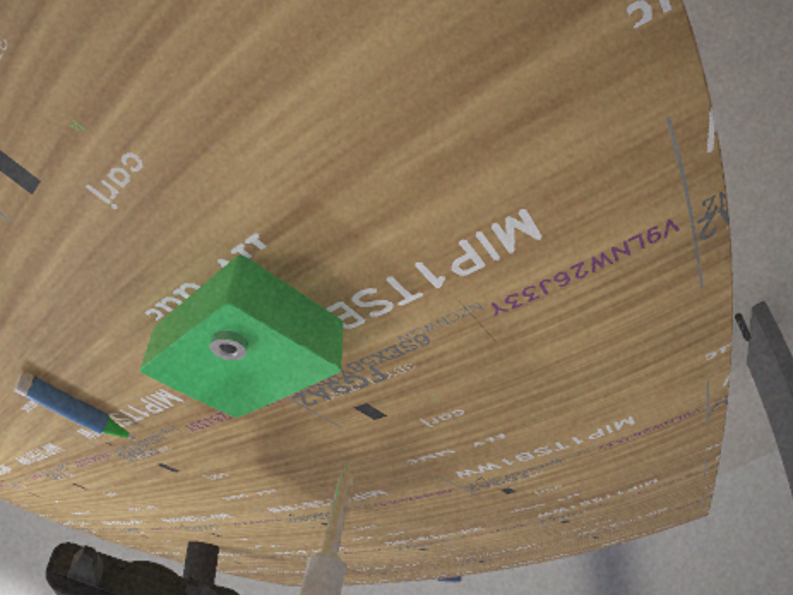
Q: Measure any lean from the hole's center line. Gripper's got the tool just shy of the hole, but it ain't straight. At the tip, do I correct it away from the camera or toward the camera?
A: Toward

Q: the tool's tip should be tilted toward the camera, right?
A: yes

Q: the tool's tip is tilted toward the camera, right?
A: no

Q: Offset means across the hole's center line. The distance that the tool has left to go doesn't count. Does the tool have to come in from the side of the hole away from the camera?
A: No

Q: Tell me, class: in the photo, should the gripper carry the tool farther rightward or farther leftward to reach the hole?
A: It should carry it farther leftward.

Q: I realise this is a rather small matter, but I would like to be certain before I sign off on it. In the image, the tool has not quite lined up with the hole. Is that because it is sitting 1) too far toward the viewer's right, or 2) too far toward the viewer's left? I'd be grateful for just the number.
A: 1

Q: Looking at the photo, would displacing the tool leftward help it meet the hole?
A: Yes

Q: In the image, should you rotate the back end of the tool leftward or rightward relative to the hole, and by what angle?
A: Rightward, 10°
